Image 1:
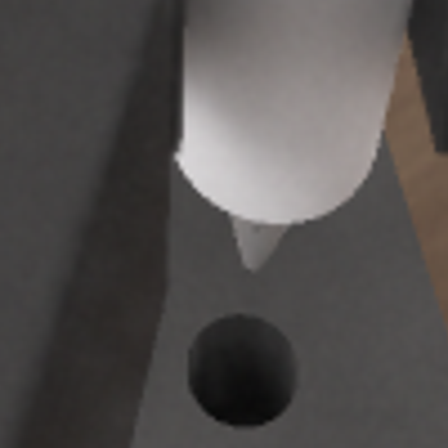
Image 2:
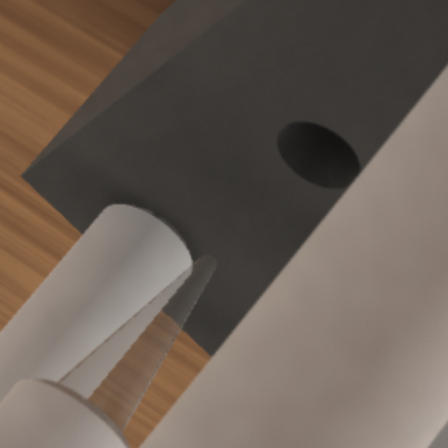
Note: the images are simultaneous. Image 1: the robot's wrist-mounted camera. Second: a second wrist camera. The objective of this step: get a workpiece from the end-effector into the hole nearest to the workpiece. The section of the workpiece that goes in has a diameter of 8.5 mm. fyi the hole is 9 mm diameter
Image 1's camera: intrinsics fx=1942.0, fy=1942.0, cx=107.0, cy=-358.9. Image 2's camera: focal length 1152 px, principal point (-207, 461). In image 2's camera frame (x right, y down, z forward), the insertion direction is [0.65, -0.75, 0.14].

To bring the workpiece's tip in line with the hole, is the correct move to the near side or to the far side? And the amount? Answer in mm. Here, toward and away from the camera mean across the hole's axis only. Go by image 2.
near side, 3 mm
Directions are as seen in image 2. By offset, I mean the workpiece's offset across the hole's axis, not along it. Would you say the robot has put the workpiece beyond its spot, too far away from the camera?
Yes
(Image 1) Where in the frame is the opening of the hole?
(242, 370)
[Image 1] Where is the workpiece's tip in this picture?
(253, 259)
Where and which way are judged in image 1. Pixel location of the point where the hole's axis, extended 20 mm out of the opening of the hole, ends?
(257, 271)
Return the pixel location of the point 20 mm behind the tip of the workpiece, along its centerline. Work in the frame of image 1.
(270, 140)
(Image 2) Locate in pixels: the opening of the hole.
(317, 155)
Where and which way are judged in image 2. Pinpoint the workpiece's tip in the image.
(210, 260)
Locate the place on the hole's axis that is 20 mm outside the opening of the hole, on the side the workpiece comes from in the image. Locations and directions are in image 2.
(198, 301)
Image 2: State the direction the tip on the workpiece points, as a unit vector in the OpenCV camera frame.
[0.65, -0.75, 0.14]
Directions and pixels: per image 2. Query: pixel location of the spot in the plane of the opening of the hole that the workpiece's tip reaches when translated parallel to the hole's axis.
(292, 159)
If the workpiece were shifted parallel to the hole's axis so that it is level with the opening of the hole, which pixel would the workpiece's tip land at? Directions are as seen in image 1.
(243, 329)
